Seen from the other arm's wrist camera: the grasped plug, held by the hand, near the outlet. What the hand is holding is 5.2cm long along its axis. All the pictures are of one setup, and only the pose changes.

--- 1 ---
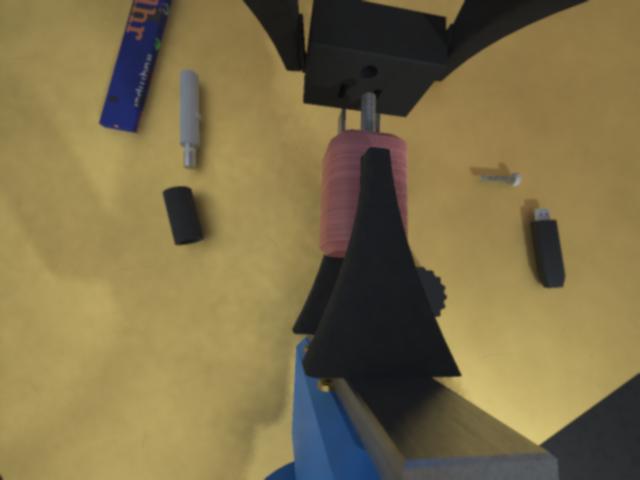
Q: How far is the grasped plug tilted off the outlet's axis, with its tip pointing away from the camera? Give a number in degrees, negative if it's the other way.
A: 0
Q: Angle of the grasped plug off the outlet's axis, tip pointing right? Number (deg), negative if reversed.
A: 0
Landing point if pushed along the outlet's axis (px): [363, 84]
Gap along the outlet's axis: 8.8 mm

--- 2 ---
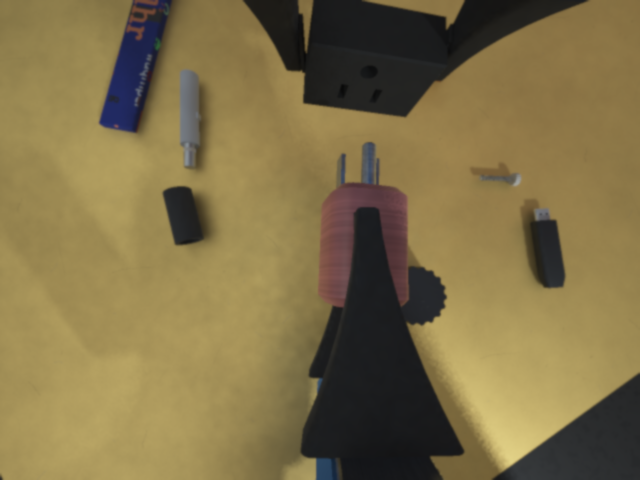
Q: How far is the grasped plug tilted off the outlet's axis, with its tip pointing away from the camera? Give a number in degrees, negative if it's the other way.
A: 0
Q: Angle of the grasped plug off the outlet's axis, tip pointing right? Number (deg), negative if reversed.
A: 0
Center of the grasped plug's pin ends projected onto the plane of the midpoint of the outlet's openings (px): [364, 89]
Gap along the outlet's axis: 24.5 mm

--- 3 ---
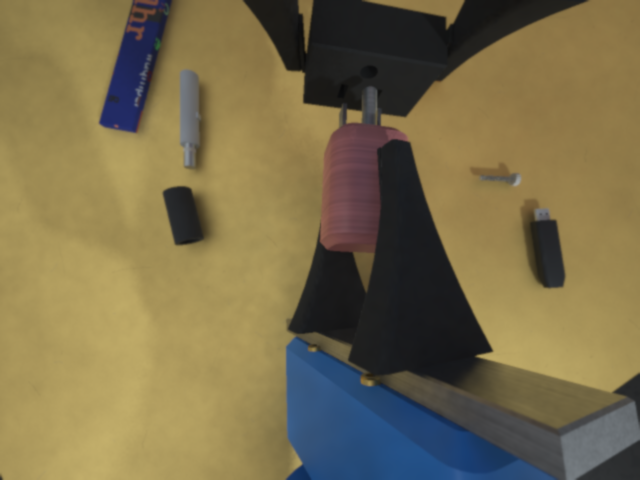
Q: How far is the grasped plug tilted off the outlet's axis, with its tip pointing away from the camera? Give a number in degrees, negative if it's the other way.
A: 0
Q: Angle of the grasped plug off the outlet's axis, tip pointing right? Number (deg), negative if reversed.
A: 0
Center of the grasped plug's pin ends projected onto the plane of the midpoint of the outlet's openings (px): [364, 84]
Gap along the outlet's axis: 6.5 mm

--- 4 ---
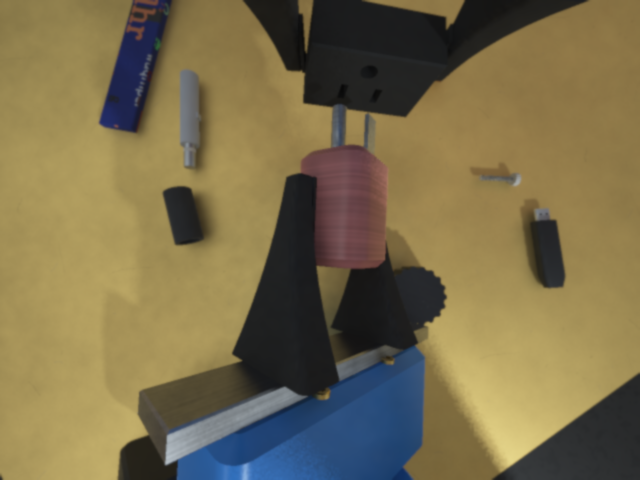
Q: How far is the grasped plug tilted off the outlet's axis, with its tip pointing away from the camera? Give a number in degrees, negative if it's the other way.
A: -6
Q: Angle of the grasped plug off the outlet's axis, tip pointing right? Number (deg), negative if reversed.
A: 1
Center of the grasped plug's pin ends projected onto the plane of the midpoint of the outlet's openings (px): [348, 82]
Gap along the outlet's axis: 12.3 mm

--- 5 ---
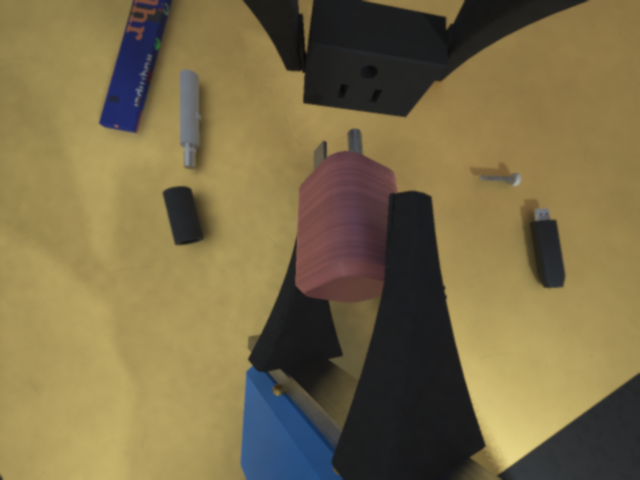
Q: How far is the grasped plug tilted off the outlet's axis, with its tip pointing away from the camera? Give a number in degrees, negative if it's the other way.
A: 17
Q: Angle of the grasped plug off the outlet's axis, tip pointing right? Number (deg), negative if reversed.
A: -4
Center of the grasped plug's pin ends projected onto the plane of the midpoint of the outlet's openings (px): [345, 86]
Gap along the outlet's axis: 22.3 mm

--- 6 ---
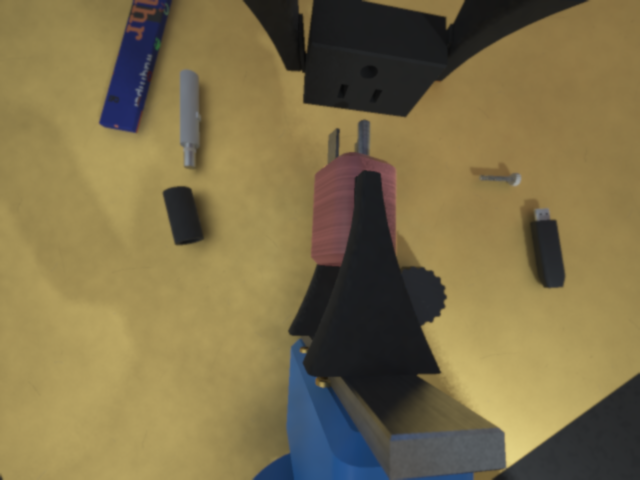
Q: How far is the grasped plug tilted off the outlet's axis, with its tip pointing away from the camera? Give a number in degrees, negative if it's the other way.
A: 0
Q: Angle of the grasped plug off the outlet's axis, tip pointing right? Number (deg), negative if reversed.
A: 0
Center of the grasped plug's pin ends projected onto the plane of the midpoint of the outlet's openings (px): [355, 103]
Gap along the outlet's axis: 11.4 mm

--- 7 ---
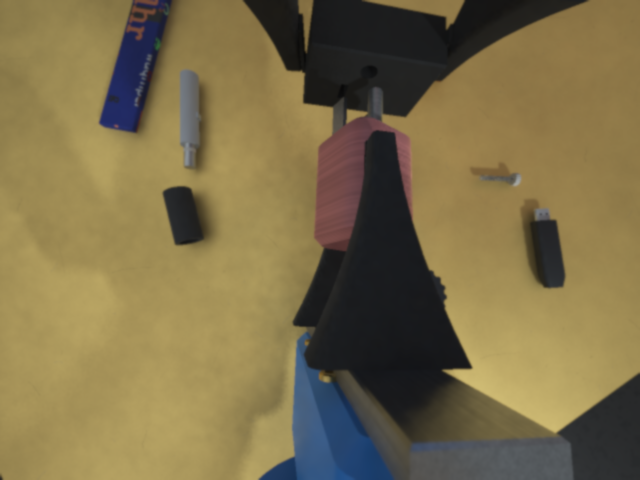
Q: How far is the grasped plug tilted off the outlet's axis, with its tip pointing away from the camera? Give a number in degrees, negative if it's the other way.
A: 3
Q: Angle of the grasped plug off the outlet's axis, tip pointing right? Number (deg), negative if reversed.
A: 0
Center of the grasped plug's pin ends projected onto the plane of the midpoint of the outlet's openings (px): [363, 85]
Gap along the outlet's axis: 6.2 mm

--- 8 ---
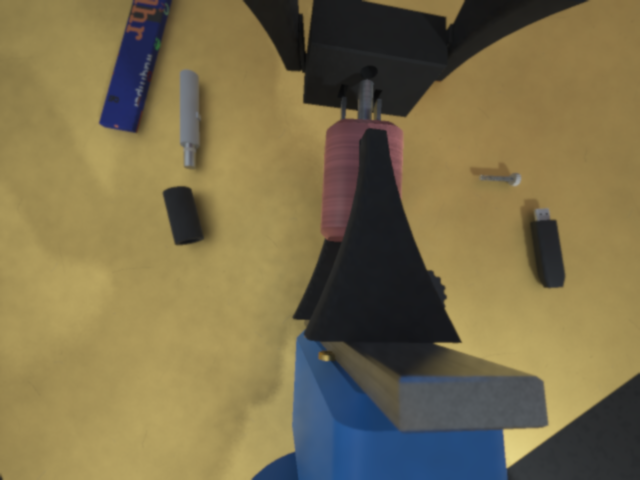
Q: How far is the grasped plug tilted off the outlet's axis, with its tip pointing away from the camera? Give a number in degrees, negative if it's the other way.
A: -4
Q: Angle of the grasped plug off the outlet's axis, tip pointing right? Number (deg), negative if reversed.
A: 1
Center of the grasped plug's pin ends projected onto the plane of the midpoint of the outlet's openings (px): [363, 85]
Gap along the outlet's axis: 3.3 mm
